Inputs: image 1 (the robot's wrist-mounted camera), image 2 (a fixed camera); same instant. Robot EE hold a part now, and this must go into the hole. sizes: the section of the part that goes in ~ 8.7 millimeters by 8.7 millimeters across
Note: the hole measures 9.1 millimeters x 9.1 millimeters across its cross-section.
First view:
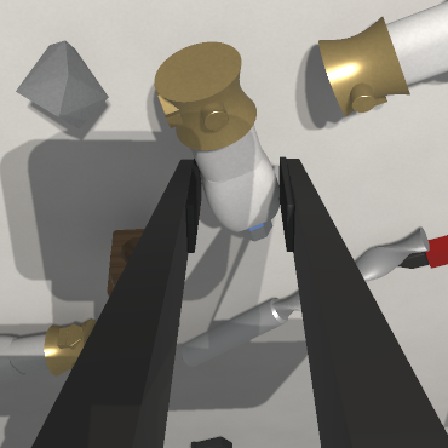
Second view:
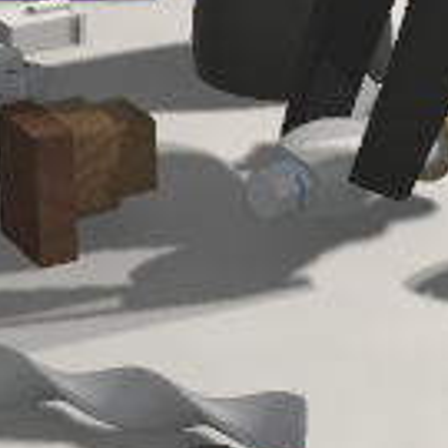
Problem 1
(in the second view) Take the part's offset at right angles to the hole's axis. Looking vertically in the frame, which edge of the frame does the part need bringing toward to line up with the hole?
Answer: The top edge
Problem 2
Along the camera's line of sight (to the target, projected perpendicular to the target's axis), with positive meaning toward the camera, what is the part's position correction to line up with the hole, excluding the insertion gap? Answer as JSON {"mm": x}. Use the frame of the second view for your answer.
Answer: {"mm": -29.6}
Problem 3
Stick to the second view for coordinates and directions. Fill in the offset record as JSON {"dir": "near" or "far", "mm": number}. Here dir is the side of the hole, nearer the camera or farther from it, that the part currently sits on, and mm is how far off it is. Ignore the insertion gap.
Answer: {"dir": "near", "mm": 29.6}
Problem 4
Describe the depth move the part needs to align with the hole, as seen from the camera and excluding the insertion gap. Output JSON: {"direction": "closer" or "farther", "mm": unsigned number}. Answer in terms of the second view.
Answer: {"direction": "farther", "mm": 29.6}
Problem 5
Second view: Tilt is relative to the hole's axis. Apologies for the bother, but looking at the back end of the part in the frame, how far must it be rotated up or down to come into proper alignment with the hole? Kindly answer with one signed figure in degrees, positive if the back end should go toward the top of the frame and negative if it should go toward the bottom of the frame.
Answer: -5°
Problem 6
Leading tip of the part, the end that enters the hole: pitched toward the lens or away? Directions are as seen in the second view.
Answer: Toward the lens
